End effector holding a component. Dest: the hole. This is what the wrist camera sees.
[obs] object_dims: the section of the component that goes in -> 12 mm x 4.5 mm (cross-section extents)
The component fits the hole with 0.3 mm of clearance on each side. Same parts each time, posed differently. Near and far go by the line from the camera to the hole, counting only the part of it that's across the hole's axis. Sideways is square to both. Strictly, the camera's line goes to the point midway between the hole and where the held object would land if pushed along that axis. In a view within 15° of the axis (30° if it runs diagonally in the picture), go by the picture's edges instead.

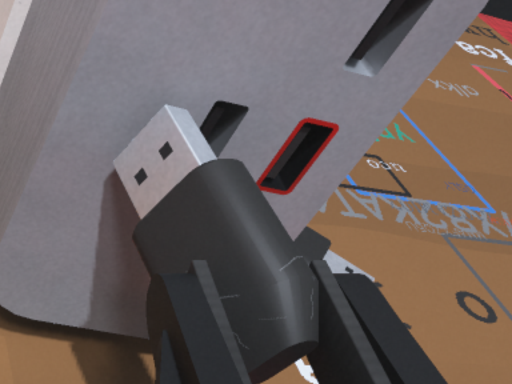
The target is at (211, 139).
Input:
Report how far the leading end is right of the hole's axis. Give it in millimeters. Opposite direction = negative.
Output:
-8
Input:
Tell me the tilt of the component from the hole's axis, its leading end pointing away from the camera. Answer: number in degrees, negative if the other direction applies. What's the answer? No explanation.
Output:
-15.9
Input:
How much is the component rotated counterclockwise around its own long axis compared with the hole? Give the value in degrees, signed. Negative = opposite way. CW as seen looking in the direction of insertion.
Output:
-11.5
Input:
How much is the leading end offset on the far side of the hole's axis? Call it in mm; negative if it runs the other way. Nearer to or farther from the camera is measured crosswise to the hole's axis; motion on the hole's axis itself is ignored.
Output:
-6

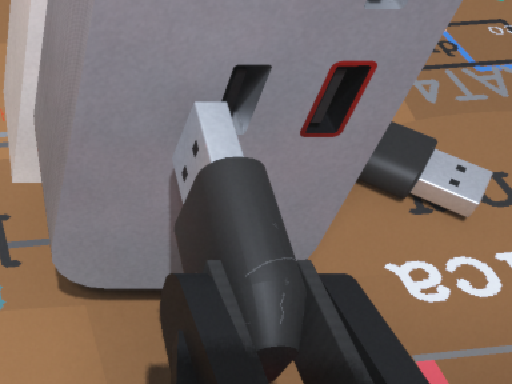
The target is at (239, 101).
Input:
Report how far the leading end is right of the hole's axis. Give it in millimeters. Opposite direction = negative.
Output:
-6
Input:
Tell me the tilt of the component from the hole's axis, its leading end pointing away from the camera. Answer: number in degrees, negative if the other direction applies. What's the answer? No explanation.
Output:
-5.0
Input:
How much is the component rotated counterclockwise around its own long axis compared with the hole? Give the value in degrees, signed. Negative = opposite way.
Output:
-0.4

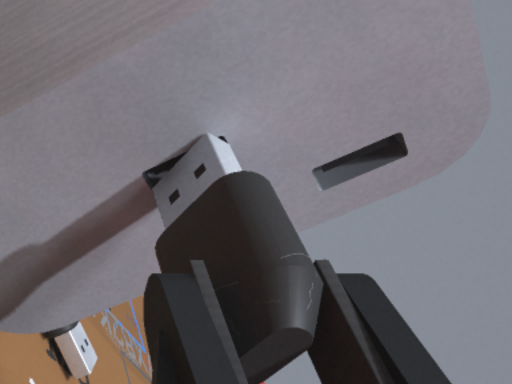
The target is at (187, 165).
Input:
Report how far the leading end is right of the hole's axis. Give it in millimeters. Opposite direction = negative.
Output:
0
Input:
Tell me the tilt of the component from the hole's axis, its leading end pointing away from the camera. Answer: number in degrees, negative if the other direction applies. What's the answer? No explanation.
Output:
3.3
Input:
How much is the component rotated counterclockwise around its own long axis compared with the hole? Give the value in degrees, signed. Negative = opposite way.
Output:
26.3
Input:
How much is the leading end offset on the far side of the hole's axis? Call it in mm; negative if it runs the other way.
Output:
0
